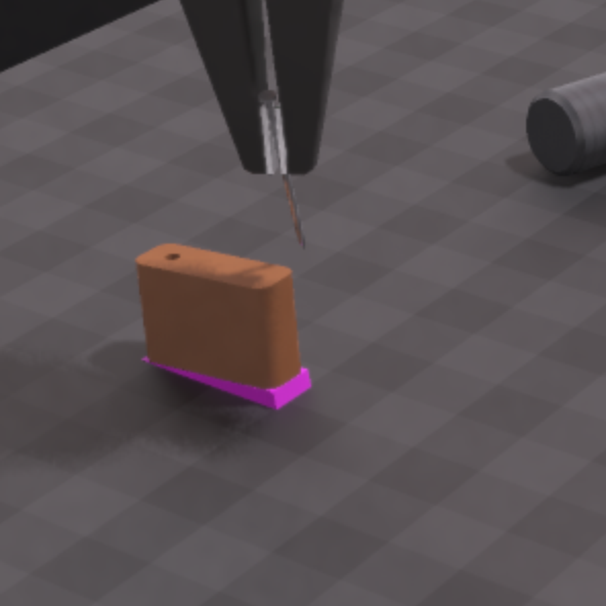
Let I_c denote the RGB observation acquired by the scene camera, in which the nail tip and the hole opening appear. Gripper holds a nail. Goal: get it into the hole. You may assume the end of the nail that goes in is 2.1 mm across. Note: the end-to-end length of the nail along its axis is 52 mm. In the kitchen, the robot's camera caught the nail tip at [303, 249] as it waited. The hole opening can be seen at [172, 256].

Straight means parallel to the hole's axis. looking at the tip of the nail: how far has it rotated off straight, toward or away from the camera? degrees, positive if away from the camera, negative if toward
+16.5°
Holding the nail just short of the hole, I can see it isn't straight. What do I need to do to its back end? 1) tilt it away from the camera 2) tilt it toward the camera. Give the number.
1
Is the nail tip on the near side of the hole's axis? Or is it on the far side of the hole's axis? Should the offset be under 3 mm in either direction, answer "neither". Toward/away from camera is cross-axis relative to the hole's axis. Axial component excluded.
near side
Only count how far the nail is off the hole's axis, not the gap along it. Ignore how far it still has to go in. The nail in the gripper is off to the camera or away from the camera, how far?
To the camera, 10.2 mm.
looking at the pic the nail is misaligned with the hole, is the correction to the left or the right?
to the left
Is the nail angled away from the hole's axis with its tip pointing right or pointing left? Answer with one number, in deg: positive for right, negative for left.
+6.7
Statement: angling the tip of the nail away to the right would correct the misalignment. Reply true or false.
false
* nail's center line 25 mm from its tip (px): [286, 177]
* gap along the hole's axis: 2.4 mm
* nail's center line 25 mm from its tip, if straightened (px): [295, 162]
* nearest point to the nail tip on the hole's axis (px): [171, 248]
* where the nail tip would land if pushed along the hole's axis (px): [304, 257]
